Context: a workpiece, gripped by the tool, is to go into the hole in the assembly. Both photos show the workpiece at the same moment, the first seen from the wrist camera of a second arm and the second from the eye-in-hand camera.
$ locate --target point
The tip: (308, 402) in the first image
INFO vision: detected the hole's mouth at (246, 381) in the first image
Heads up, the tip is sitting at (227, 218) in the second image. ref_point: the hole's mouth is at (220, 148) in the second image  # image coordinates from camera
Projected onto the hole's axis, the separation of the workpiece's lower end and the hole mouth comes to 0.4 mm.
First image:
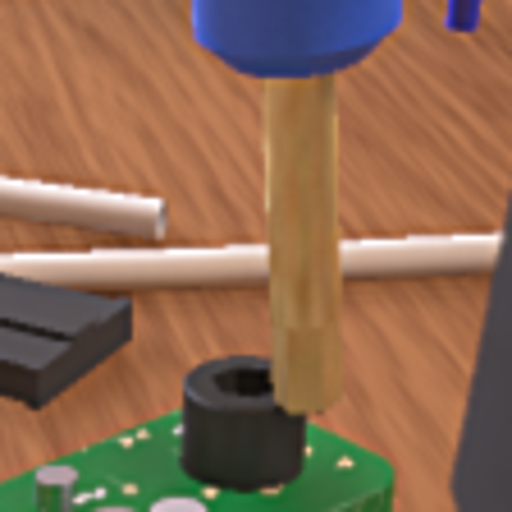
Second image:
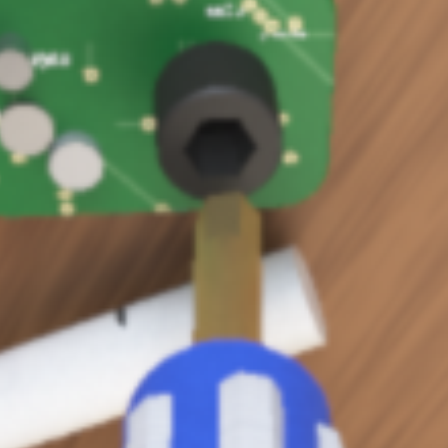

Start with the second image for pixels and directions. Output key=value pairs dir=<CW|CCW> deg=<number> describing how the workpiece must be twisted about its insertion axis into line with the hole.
dir=CW deg=10
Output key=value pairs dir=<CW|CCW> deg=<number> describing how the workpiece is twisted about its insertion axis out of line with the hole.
dir=CCW deg=10
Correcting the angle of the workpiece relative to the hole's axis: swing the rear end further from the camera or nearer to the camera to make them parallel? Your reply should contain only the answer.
further
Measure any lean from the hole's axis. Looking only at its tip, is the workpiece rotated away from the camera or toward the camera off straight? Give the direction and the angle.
Away from the camera, 5°
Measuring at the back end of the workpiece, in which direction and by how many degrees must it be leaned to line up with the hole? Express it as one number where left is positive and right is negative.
-3°
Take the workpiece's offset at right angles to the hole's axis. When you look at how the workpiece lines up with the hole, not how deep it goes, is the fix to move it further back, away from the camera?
No
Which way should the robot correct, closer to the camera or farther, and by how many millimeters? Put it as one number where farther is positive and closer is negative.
-8 mm
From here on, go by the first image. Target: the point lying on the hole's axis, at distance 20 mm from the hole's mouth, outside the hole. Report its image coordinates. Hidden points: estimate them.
(258, 204)
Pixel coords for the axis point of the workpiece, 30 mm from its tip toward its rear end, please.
(300, 125)
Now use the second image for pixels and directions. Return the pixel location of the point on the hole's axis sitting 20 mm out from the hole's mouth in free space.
(232, 257)
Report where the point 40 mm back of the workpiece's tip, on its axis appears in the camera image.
(227, 428)
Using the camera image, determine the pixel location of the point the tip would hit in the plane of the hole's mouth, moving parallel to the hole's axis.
(227, 215)
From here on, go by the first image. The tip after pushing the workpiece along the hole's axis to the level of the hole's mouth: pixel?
(308, 405)
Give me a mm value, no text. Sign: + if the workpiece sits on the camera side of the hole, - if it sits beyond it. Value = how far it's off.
5
